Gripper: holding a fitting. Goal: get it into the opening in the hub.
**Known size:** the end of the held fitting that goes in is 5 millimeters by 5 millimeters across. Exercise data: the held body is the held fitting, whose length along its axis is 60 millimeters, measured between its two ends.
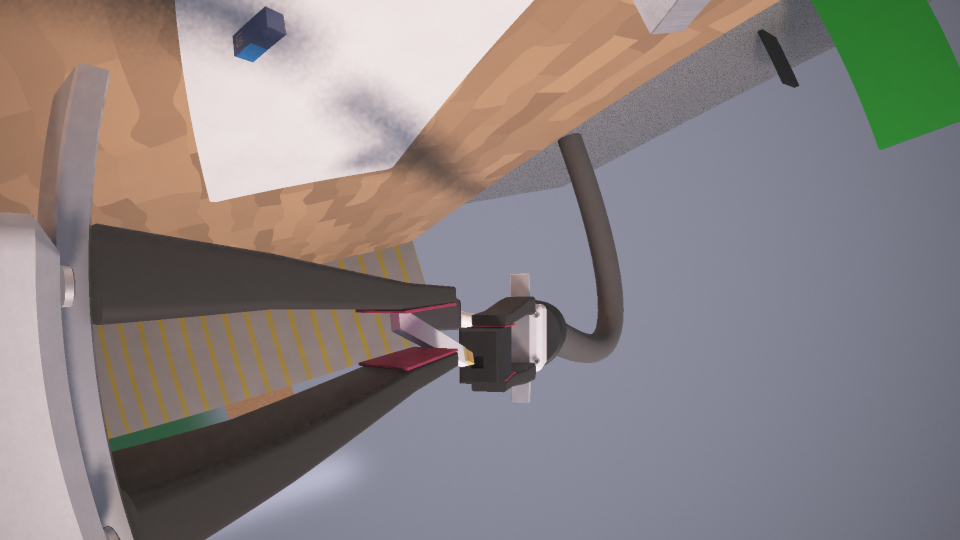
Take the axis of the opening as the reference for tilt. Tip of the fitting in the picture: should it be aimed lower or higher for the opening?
higher
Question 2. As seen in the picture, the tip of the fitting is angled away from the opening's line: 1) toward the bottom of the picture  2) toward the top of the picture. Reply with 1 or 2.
1
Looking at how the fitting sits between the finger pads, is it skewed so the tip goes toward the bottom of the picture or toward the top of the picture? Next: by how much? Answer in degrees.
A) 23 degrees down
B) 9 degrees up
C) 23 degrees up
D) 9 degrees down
A
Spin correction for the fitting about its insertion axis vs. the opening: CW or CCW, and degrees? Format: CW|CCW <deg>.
CW 15
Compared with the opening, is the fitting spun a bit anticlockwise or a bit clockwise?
anticlockwise
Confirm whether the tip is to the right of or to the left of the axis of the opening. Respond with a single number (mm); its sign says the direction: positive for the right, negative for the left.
0.3
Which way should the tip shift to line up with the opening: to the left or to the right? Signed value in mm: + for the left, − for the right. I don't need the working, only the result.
0.3
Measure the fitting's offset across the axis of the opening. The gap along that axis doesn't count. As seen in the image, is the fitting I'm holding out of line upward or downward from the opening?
upward
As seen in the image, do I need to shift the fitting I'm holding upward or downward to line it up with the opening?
downward
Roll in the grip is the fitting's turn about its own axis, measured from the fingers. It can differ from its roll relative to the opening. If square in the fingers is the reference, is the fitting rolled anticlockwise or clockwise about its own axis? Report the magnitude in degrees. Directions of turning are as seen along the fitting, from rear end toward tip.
16 degrees anticlockwise
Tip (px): (468, 359)
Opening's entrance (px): (477, 362)
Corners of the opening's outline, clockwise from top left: (471, 356), (483, 356), (483, 368), (471, 368)
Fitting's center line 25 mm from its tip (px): (442, 345)
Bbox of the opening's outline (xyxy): [471, 356, 483, 368]
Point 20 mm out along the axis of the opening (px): (466, 368)
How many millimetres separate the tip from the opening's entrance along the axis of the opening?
Hard to tell from nearly end-on: probably 13 to 34 mm. A side view would help.
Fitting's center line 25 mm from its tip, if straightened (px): (450, 367)
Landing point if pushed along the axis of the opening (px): (478, 355)
